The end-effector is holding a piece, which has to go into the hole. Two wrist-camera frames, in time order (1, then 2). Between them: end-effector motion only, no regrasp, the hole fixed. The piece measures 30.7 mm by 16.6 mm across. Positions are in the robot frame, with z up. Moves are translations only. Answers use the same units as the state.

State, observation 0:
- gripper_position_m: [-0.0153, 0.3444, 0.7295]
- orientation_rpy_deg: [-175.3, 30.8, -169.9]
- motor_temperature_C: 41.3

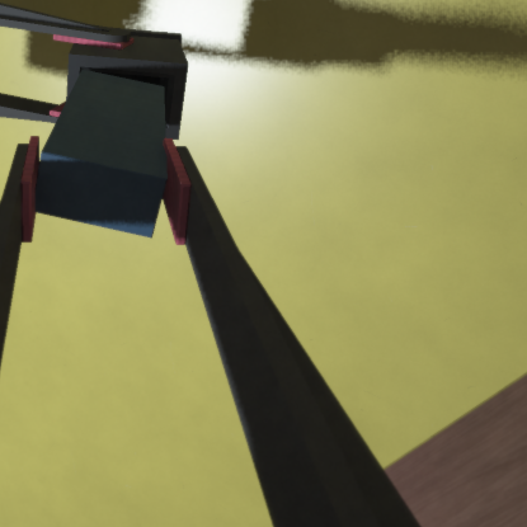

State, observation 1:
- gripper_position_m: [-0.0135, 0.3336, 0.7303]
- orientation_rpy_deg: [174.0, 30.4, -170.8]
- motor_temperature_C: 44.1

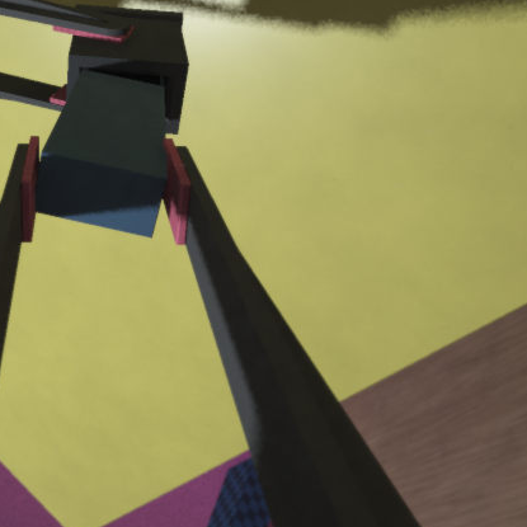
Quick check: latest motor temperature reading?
44.1 C
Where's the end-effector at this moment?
[-0.0135, 0.3336, 0.7303]
